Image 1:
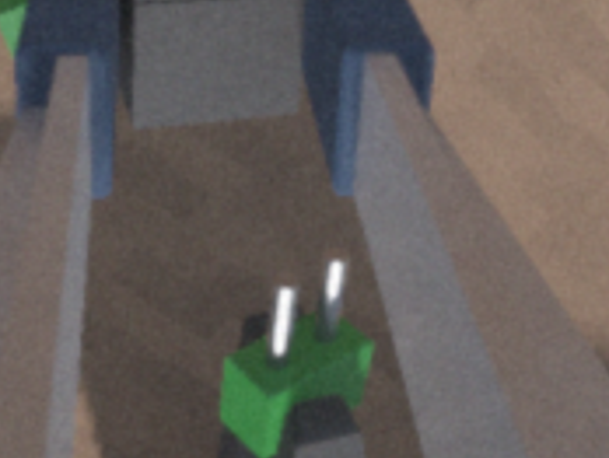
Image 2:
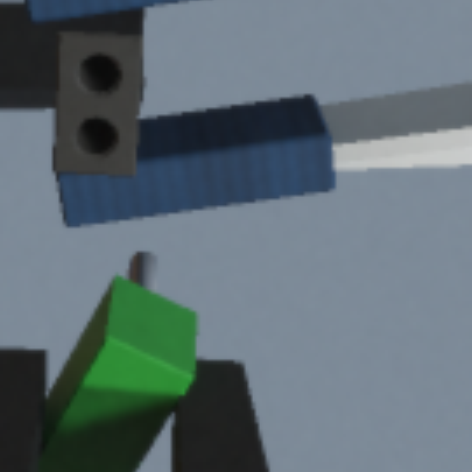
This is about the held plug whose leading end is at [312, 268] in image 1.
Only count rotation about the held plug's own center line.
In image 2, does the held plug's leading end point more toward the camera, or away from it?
away

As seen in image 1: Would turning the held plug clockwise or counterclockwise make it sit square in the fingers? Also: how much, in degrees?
clockwise, 23°
